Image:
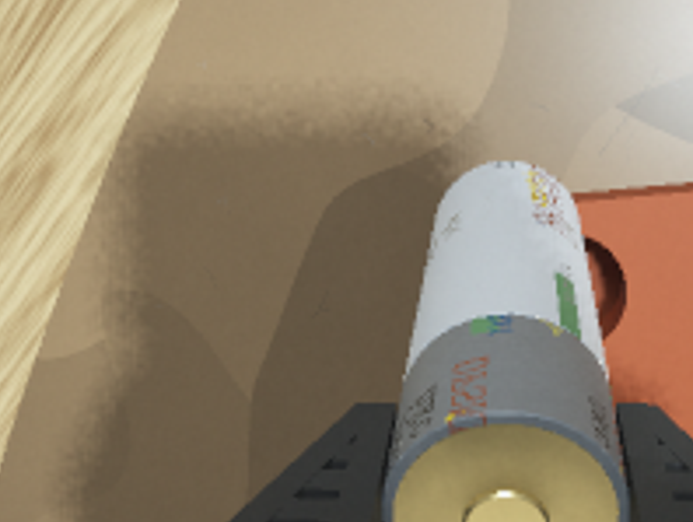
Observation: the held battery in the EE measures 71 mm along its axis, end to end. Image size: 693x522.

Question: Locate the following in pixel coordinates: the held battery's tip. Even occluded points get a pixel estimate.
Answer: (507, 229)
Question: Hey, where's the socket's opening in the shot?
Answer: (565, 293)
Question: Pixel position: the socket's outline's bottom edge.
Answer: (564, 353)
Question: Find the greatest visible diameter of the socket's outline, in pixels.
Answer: 123
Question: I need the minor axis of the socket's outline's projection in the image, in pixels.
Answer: 120
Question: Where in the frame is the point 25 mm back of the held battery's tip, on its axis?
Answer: (507, 300)
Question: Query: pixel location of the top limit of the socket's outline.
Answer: (566, 232)
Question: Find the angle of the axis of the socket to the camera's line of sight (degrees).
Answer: 10.2
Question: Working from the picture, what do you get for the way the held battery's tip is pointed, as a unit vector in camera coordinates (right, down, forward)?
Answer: [0.01, -0.42, 0.91]
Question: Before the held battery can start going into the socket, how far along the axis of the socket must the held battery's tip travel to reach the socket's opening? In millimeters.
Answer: Unclear from nearly end-on: about 28 to 47 mm. A look from the side would settle it.
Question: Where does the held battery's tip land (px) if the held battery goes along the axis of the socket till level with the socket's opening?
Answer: (520, 207)
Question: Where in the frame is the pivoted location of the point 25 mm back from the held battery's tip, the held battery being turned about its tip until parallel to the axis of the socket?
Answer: (493, 253)
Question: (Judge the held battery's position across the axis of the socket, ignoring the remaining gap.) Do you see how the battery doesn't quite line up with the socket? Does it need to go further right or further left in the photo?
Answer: It needs to go further right.
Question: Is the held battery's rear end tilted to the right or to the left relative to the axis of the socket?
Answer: Right
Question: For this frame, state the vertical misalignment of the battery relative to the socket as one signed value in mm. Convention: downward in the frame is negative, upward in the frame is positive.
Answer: +15.3 mm
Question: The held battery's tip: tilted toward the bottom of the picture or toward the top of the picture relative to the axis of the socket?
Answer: Up
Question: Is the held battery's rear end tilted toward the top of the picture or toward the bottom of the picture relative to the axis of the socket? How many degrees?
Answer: 13.5 degrees down
